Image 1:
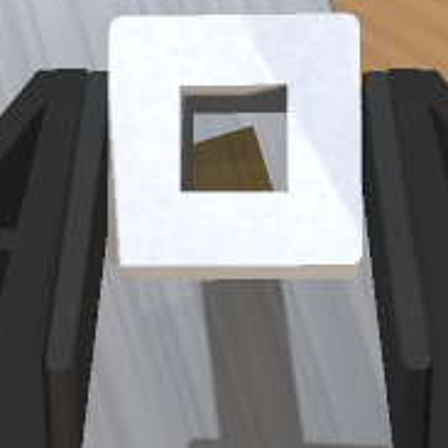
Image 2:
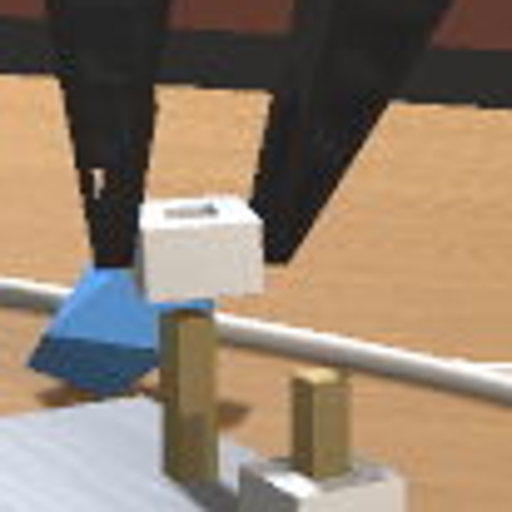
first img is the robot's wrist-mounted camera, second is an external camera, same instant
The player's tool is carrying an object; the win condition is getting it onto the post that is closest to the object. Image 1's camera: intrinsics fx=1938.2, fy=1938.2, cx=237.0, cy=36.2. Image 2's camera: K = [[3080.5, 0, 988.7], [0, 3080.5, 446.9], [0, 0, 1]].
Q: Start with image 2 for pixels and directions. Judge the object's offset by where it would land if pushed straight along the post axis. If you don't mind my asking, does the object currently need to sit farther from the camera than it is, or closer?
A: closer
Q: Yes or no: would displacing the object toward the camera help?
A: Yes
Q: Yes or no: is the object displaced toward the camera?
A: No
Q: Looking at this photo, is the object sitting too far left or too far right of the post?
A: It's sitting too far right.
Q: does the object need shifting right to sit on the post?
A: no
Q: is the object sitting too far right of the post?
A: yes
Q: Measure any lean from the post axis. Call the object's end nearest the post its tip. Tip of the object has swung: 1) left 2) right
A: 2
